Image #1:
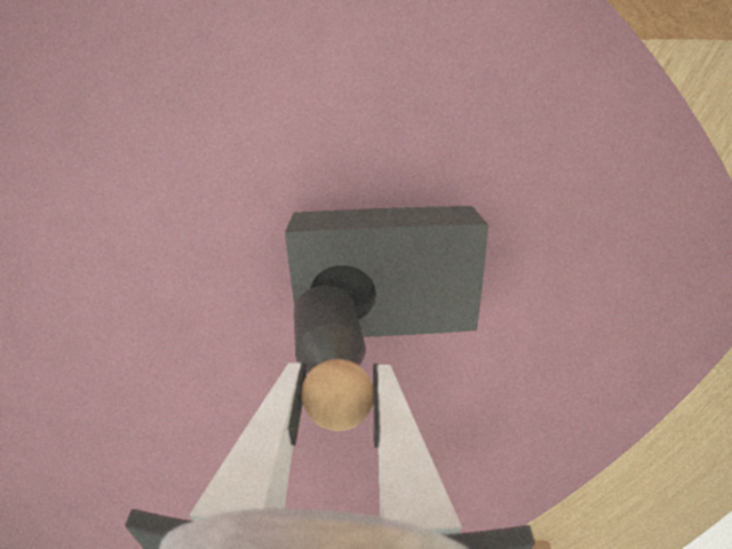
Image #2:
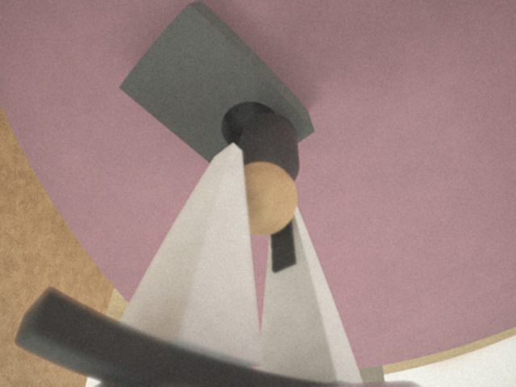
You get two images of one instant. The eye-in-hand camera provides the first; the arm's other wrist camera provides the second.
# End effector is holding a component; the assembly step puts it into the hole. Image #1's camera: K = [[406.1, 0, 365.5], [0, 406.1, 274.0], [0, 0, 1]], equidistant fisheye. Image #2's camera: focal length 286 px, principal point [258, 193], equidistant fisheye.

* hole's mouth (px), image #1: [342, 295]
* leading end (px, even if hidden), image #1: [324, 311]
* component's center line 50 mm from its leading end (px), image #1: [337, 393]
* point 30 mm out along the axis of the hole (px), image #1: [340, 335]
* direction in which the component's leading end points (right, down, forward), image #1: [-0.17, -0.47, 0.87]
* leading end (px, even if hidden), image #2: [269, 138]
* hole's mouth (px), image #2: [250, 128]
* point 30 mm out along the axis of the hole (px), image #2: [248, 163]
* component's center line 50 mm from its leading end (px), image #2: [260, 196]
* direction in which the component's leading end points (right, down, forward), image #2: [0.09, -0.55, 0.83]
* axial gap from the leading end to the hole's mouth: 4.7 mm
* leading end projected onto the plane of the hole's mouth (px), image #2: [269, 133]
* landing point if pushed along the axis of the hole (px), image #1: [324, 306]
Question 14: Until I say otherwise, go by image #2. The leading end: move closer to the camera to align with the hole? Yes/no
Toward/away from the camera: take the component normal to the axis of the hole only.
yes
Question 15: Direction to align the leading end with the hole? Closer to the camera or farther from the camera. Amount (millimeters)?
closer, 2.6 mm
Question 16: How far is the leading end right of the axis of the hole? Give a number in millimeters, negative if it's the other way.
+9.3
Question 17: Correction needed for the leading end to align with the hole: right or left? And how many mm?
left, 9.3 mm
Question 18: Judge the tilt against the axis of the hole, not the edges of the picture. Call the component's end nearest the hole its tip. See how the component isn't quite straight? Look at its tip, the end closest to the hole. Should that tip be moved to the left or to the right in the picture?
Left
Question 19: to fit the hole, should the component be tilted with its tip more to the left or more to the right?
left
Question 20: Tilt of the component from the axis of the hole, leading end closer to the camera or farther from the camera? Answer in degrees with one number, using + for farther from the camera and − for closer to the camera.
+7
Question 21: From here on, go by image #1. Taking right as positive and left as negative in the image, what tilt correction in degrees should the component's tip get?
8°
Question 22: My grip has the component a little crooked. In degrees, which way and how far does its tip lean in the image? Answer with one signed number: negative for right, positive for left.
8°
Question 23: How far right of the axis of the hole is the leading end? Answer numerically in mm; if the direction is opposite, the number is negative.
-7.4
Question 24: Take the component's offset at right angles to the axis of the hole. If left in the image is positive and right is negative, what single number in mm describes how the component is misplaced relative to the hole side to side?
+7.4 mm
